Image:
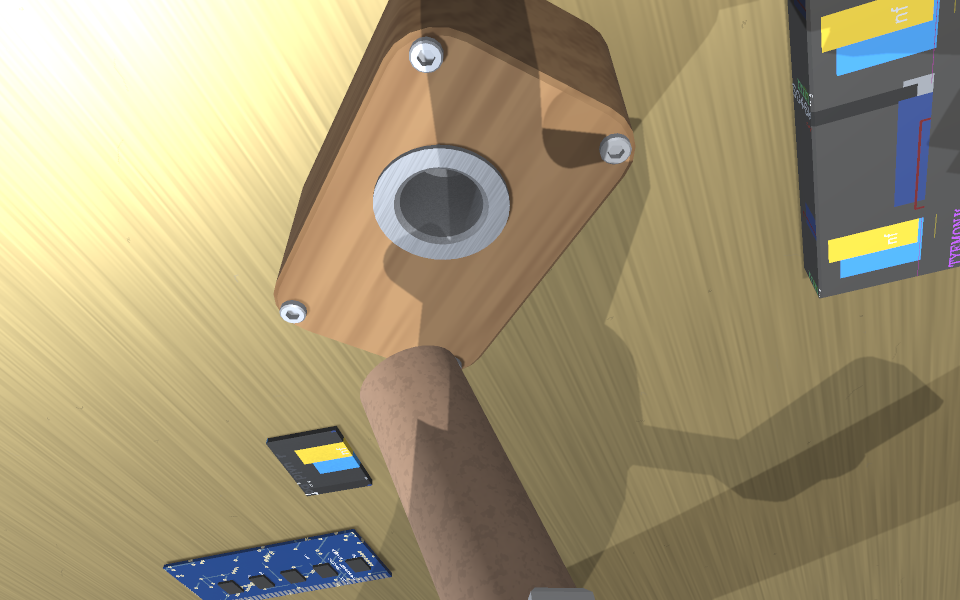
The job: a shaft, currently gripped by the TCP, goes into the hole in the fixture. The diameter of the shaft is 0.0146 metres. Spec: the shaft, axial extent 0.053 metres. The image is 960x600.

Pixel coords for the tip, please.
(409, 381)

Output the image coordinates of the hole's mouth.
(441, 207)

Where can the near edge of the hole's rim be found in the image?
(444, 172)

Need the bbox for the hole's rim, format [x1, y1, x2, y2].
[399, 172, 483, 240]

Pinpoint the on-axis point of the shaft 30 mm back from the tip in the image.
(497, 572)

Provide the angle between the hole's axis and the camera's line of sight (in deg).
36.3°

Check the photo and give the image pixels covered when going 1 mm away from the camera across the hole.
4.5

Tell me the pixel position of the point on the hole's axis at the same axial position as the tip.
(432, 385)

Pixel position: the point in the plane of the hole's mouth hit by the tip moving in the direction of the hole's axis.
(423, 204)

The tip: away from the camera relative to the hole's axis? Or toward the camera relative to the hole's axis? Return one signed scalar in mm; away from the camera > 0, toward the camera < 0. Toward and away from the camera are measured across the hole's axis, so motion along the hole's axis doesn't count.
0

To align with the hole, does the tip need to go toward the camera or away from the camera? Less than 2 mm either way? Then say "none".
none

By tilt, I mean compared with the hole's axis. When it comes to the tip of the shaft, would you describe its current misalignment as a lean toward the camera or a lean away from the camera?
Toward

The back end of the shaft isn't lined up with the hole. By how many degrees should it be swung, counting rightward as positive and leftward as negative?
-23.4°

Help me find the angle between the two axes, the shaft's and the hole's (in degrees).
23.4°
